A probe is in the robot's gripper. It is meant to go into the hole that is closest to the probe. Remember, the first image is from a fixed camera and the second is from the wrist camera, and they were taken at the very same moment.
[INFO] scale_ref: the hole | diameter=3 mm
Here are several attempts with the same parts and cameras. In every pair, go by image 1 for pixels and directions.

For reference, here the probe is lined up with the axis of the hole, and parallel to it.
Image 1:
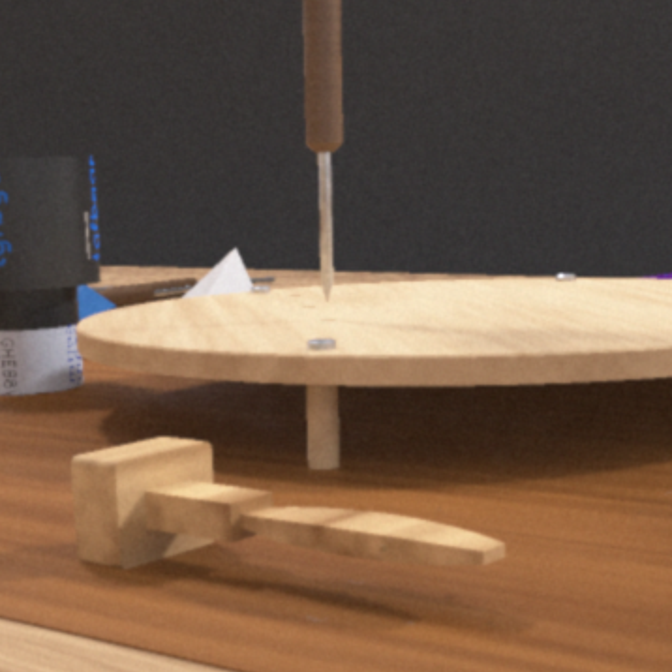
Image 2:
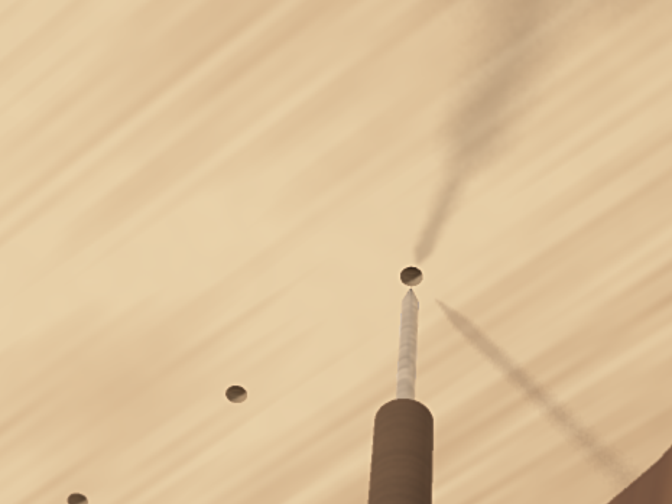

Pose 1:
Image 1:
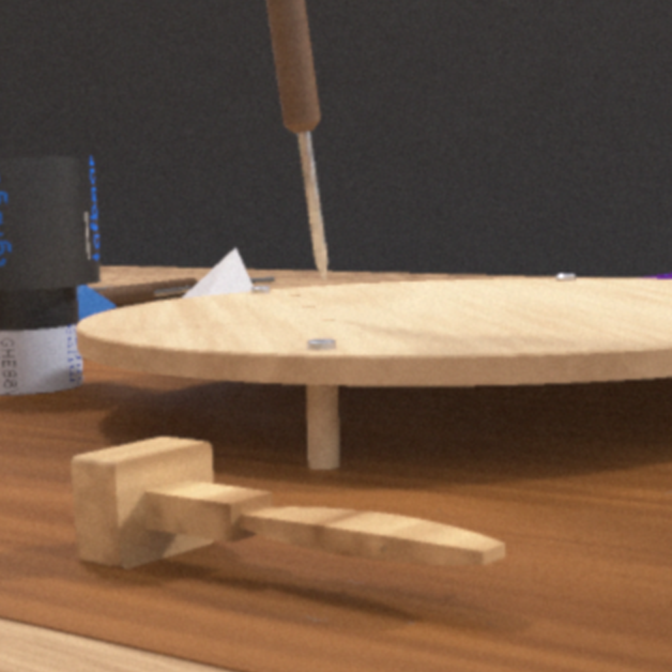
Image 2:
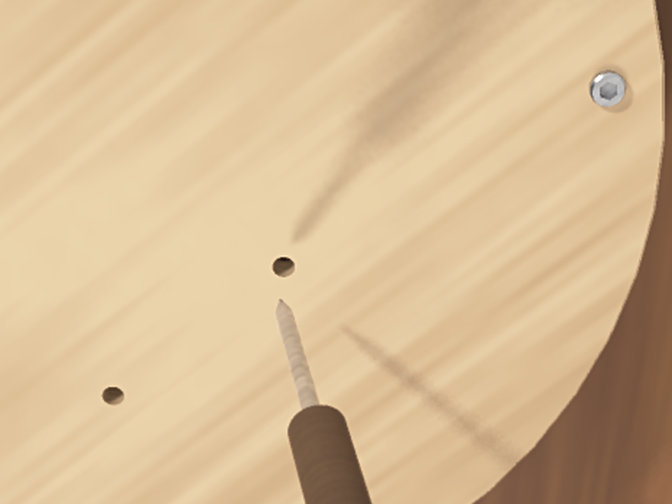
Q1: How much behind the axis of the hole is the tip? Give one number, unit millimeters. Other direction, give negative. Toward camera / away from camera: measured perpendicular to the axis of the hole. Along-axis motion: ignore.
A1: +1
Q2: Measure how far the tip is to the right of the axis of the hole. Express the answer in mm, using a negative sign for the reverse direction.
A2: -1

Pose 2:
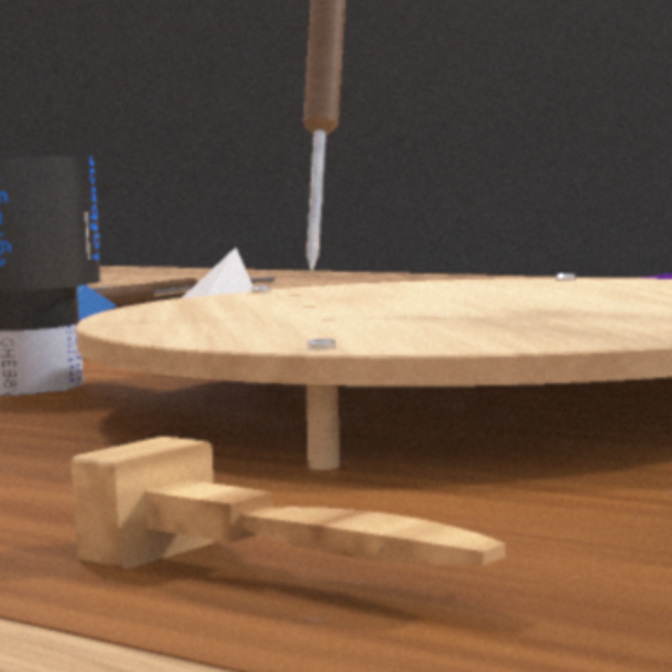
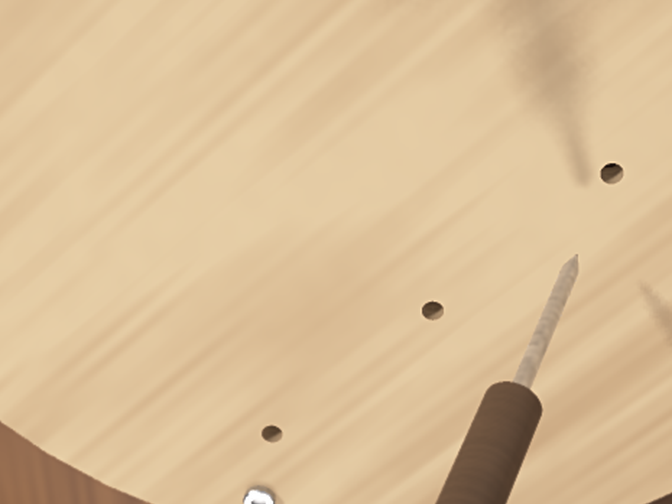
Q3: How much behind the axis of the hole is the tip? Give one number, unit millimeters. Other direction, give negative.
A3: +8
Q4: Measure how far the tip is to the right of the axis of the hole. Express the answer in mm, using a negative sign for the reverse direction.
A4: -3

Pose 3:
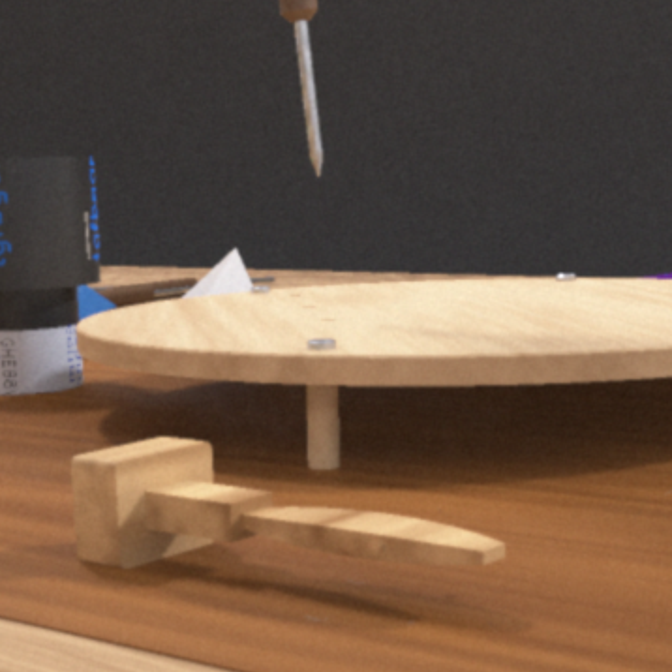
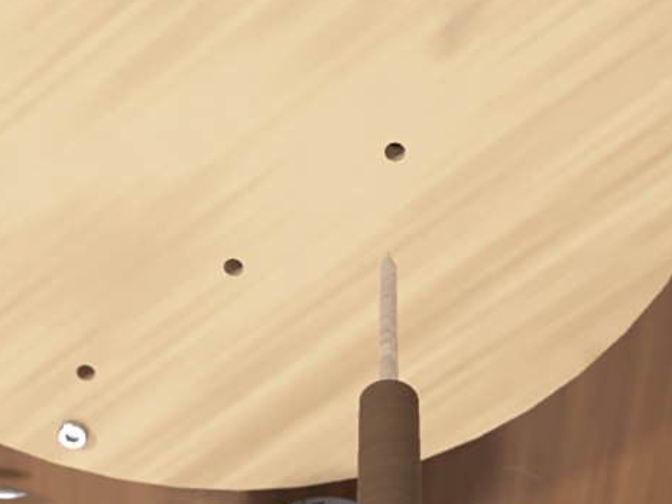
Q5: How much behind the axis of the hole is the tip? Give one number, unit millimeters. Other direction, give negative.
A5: +1
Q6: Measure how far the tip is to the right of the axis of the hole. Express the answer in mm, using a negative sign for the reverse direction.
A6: -1
